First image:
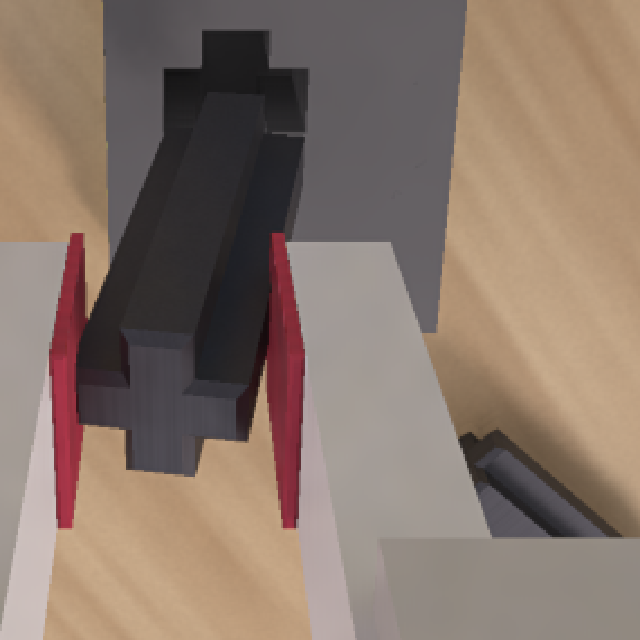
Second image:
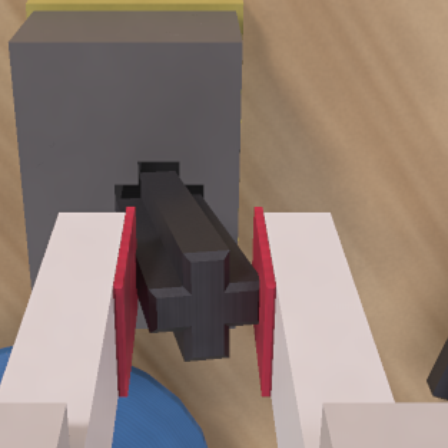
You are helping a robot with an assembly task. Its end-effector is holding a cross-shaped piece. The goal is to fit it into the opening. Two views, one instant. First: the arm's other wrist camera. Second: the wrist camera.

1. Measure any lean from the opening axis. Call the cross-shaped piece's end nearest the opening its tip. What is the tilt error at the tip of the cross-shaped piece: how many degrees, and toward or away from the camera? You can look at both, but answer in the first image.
7° toward the camera
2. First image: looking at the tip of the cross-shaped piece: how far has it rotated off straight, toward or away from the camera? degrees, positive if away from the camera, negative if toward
-7°
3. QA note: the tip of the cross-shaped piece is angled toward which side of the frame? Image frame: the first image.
Right
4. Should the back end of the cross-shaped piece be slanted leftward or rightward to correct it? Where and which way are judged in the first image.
It should be slanted rightward.
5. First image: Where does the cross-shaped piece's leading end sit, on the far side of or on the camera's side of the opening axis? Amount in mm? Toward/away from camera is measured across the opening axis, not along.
2.1 mm to the far side
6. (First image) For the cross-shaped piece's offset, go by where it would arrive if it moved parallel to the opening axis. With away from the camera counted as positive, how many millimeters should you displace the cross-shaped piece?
-2.1 mm
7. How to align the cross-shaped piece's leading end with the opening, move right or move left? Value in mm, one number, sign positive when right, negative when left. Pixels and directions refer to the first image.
0.4
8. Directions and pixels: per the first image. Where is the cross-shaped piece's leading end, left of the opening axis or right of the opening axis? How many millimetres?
0.4 mm left
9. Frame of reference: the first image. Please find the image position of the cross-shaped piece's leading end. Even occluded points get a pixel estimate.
[236, 152]
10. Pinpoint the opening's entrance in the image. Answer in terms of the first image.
[234, 101]
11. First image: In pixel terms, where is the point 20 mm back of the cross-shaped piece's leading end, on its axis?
[198, 275]
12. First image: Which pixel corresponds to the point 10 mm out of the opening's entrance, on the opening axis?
[239, 137]
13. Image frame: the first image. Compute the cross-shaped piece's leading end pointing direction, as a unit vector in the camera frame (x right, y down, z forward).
[0.18, -0.55, 0.81]
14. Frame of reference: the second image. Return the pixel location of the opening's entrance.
[159, 203]
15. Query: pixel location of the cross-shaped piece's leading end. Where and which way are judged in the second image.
[158, 212]
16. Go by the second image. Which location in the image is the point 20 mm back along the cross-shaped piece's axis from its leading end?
[181, 257]
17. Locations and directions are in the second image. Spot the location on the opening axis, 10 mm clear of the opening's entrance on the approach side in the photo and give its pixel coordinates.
[156, 232]
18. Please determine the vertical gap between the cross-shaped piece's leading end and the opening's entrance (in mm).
7.9
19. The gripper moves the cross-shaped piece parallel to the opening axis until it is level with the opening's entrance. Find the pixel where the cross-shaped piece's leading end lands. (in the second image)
[160, 190]
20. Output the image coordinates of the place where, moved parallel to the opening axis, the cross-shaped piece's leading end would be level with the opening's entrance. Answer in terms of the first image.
[233, 122]
